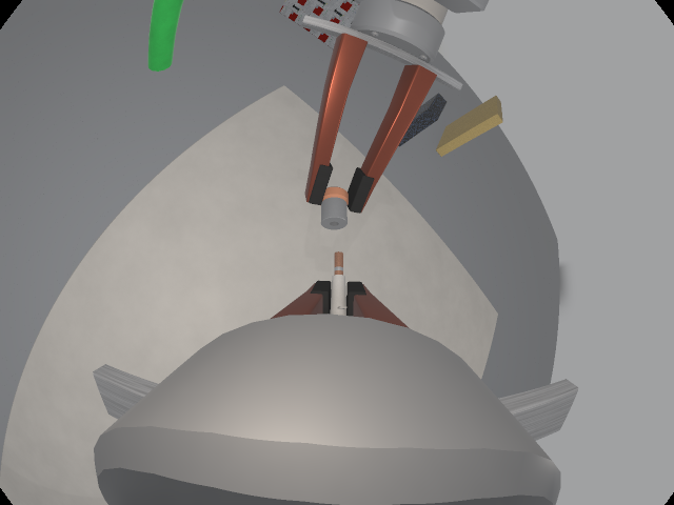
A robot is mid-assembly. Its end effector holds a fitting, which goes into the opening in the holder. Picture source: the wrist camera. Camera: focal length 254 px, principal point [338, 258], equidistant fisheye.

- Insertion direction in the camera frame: [-0.01, -0.93, 0.37]
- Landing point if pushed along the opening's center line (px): [338, 219]

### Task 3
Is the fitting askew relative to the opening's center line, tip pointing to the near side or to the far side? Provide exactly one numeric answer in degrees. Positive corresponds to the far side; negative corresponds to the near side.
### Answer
-1.3
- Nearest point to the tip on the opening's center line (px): [334, 257]
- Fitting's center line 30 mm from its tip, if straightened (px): [339, 298]

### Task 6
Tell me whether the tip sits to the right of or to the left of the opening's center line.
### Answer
Right

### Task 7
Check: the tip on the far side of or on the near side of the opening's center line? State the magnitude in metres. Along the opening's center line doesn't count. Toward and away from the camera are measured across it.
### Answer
Near side, 0.0064 m

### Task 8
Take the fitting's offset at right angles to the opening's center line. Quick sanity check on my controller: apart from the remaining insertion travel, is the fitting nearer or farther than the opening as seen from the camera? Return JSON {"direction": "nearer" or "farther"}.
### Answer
{"direction": "nearer"}
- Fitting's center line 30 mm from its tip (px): [338, 298]
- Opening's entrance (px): [334, 223]
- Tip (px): [338, 253]
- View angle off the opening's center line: 60.3°
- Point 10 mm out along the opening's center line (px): [334, 236]
